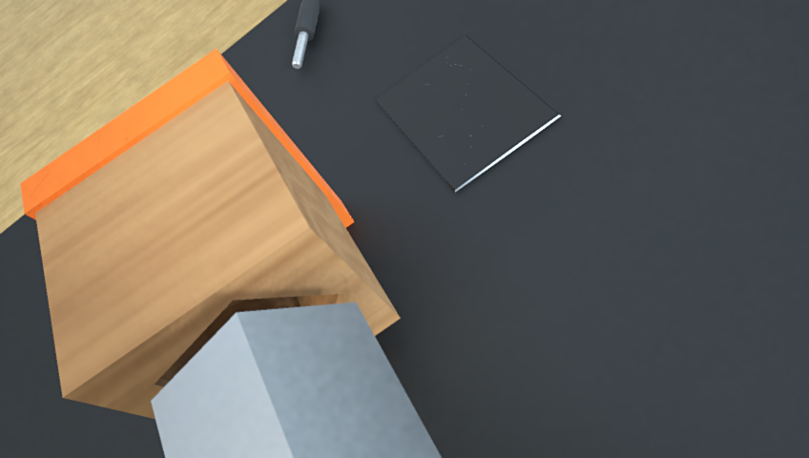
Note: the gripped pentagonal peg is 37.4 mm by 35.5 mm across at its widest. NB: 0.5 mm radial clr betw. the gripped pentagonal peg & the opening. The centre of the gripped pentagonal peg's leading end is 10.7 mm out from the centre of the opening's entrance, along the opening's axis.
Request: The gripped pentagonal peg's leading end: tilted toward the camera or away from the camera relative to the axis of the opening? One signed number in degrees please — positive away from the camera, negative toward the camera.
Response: -1.3

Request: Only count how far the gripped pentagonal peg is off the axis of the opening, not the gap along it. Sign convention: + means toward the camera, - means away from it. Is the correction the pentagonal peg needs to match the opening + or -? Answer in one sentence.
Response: The correction is -.

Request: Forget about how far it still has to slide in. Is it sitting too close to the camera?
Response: Yes
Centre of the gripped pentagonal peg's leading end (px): (267, 362)
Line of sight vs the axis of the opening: 60.5°
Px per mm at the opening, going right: 4.9
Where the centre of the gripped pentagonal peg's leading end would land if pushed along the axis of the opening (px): (248, 317)
